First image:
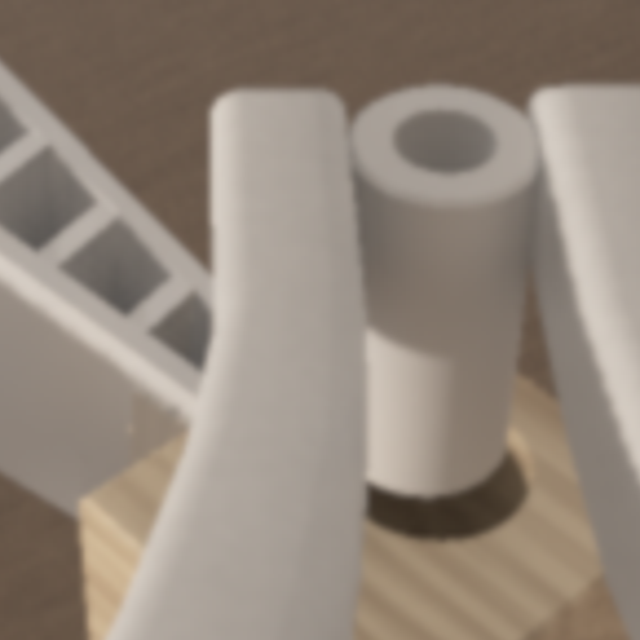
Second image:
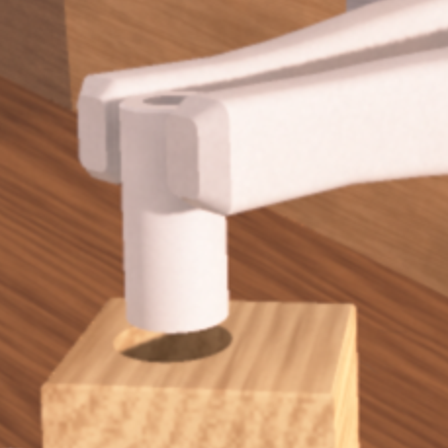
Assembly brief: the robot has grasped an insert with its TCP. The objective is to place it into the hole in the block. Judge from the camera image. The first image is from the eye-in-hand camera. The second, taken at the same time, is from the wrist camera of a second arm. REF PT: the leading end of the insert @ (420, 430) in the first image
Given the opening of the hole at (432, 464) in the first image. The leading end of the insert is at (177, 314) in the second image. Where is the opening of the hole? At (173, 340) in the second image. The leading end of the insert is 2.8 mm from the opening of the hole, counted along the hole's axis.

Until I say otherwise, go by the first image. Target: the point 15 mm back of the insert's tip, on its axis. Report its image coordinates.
(437, 233)
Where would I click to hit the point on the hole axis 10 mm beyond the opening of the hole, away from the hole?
(443, 341)
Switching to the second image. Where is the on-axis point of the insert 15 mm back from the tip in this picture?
(172, 163)
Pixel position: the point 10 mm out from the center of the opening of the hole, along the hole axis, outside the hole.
(170, 240)
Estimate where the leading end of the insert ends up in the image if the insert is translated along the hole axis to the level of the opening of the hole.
(177, 342)
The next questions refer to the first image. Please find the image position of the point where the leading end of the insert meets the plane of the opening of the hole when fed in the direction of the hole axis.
(418, 464)
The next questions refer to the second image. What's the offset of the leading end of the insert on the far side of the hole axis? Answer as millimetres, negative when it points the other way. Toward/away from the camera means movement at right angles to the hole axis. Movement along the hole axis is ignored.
-0.7
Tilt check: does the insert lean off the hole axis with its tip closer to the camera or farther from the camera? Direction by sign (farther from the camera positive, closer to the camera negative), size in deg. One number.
0
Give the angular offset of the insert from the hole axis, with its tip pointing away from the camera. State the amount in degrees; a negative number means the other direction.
0
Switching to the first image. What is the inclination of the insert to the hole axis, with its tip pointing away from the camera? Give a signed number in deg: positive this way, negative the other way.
0
